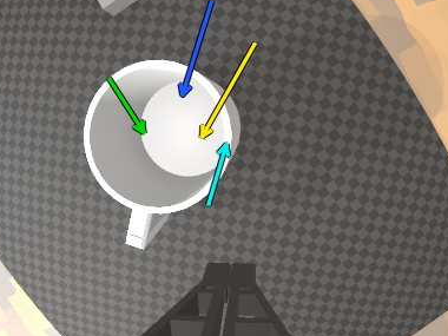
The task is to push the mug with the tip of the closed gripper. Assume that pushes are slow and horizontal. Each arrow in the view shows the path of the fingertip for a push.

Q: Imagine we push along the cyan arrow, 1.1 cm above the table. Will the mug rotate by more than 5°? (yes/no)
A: yes
